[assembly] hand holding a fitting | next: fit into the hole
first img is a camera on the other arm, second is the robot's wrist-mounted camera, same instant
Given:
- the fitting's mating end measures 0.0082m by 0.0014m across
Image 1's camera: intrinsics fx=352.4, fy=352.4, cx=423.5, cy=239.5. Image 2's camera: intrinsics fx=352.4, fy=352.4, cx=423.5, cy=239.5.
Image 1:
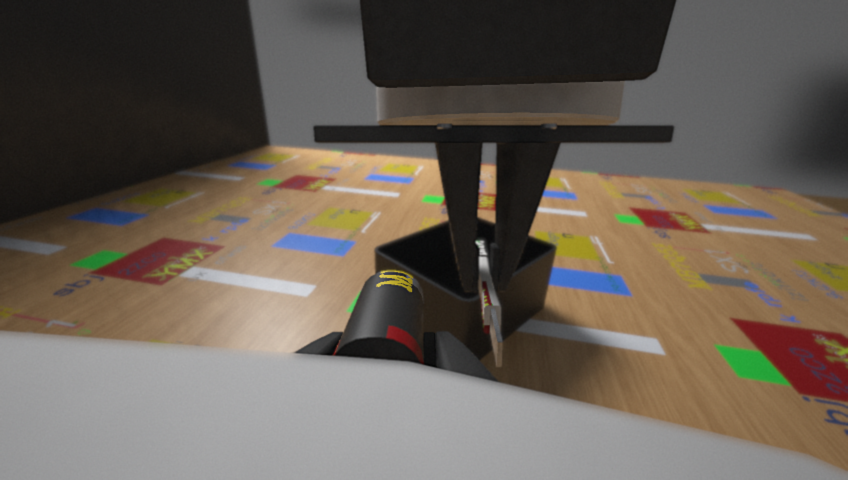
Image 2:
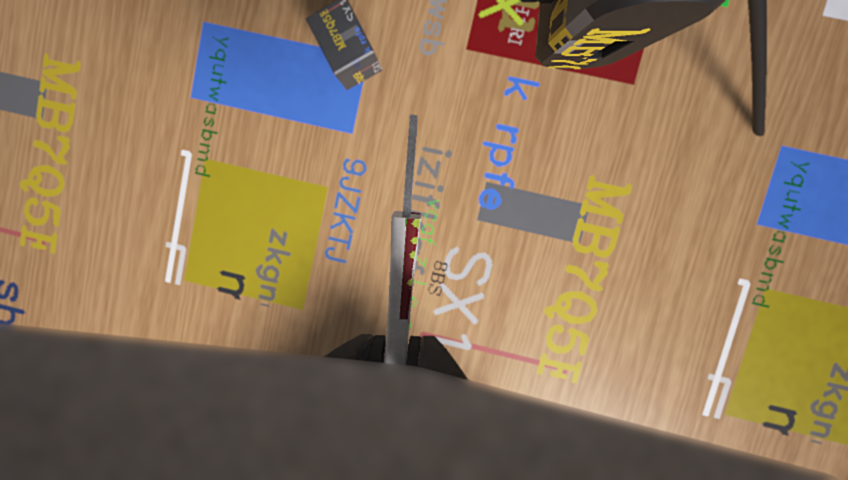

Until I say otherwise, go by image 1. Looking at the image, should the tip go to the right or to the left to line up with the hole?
Left
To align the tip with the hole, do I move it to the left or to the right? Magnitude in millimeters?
Left, 27.8 mm
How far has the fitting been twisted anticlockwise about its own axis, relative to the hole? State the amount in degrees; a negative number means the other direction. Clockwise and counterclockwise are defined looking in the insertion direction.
-2.4
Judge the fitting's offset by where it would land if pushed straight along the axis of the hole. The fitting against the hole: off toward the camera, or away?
away
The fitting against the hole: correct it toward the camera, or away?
toward the camera
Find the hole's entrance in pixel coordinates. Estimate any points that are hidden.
[387, 344]
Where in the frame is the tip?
[499, 354]
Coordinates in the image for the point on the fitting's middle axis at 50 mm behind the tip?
[483, 275]
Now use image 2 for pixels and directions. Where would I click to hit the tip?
[414, 118]
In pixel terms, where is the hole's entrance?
[608, 50]
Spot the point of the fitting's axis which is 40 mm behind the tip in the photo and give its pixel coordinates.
[398, 325]
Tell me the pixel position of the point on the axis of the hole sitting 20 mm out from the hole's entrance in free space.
[590, 187]
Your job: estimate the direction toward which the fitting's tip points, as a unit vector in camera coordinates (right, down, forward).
[0.08, -0.98, -0.19]
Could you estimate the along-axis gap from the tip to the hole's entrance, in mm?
8.9 mm
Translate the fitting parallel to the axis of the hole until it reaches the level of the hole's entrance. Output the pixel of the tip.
[414, 64]
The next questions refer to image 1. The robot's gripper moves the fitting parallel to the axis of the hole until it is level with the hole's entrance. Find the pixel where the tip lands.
[507, 376]
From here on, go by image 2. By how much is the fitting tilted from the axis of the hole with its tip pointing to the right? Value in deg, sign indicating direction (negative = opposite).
3.4
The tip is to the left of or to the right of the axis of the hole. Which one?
Left
